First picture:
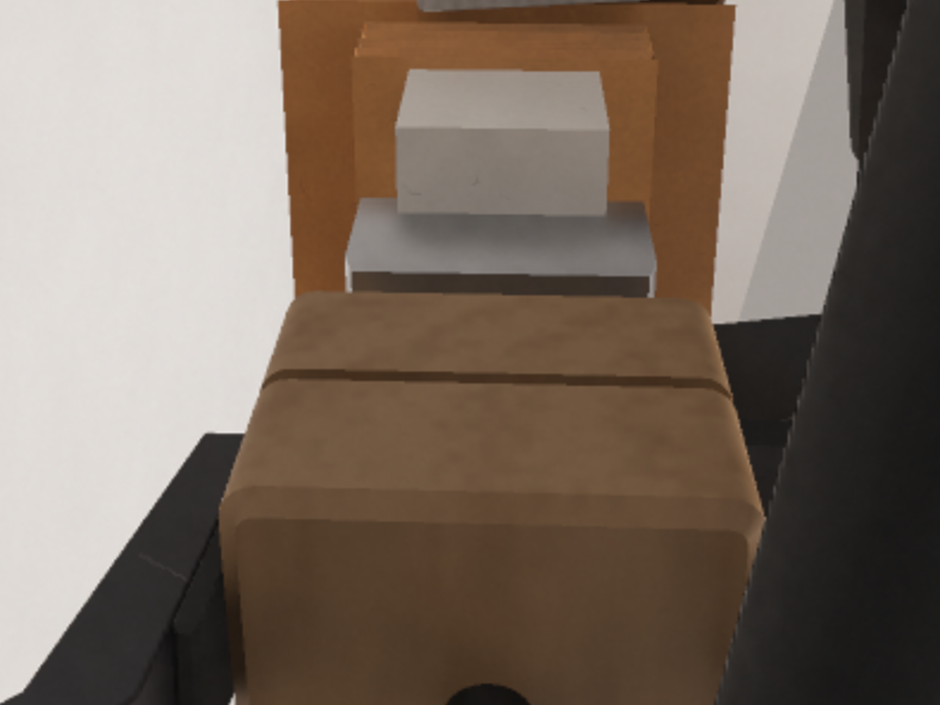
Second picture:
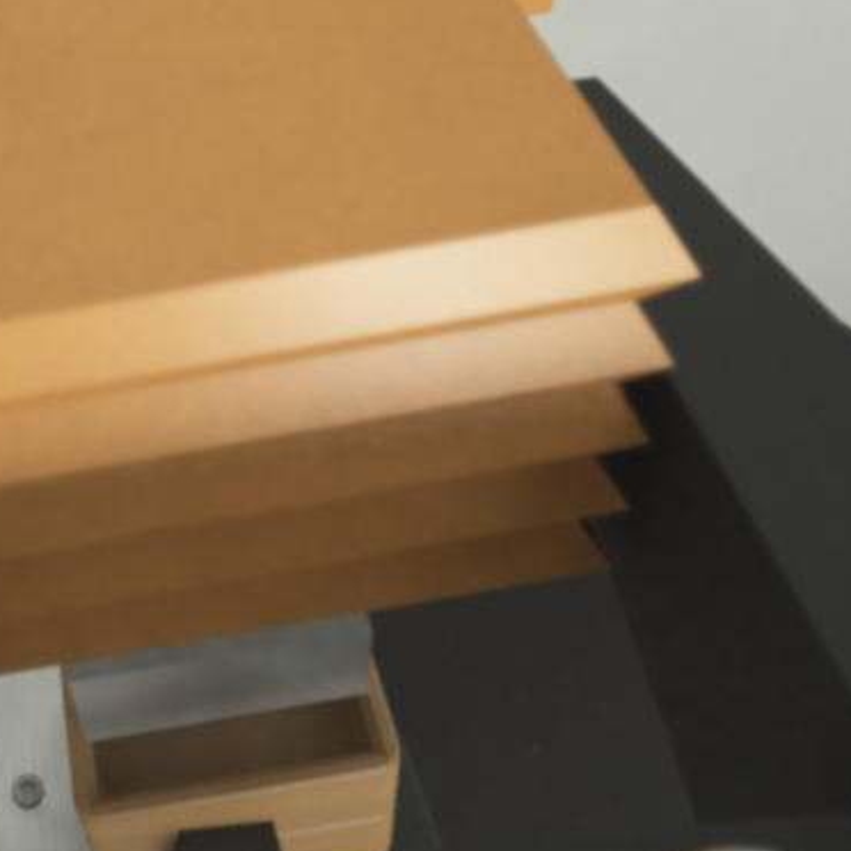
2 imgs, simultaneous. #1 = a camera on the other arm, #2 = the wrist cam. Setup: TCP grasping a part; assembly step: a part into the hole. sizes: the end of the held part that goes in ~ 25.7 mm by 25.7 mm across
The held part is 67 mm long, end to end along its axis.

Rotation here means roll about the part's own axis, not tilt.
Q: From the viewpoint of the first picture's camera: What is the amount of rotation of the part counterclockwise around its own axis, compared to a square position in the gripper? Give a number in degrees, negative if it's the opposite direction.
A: -4

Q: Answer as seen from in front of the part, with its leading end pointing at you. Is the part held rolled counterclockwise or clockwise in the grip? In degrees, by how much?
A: 4 deg clockwise

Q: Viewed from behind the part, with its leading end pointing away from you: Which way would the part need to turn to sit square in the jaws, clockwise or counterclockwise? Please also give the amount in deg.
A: 4 deg clockwise

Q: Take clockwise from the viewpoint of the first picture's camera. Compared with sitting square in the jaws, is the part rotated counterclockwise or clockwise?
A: clockwise
